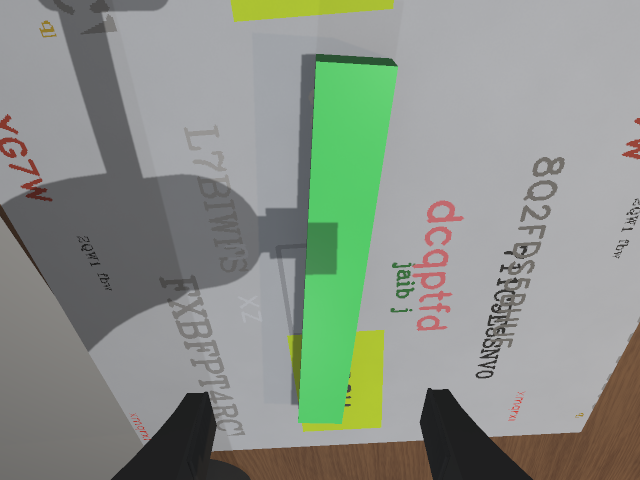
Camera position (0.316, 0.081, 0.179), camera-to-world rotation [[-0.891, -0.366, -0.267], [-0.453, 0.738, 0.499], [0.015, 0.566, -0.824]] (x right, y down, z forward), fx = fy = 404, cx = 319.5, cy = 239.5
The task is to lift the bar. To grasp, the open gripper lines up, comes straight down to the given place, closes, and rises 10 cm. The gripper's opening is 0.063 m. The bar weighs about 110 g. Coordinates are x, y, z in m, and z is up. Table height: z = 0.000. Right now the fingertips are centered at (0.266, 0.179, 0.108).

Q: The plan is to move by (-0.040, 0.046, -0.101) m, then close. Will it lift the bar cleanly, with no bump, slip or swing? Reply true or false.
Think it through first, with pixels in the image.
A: Open fingertips: (287, 311) and (394, 309)
Their height above the table: 0.007 m
Way in: clear.
The fingers overlap it by 0.009 m from their tips.
Width at the pads: 0.031 m
Once gripped, the pads press on it head-on.
Weight: about 110 g
Center of mass: (332, 289), 0.018 m horizontally from the middle of where it's gripped
The pads can hold that.
Answer: true

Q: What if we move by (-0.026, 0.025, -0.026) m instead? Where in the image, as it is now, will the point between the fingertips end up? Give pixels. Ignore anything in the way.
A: (348, 397)

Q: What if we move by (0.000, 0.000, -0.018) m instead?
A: (317, 359)

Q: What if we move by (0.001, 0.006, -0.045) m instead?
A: (307, 312)

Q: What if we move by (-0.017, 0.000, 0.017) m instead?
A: (373, 477)

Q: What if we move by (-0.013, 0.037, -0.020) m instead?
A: (303, 420)

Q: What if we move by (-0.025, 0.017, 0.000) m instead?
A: (361, 452)
